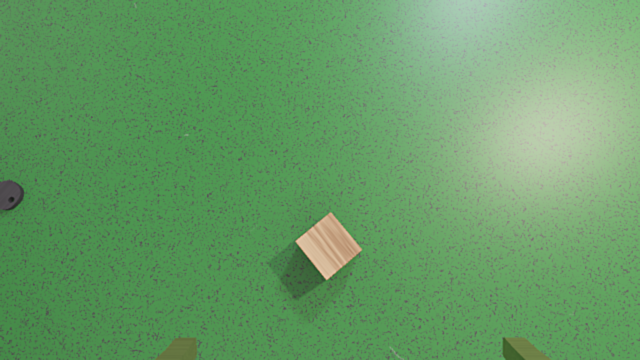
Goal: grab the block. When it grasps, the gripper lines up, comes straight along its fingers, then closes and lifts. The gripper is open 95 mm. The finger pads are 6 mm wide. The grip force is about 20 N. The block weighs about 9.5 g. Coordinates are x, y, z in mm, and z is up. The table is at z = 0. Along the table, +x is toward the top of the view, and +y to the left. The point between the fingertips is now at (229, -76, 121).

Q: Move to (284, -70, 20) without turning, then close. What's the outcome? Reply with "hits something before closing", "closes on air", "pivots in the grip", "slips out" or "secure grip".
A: slips out
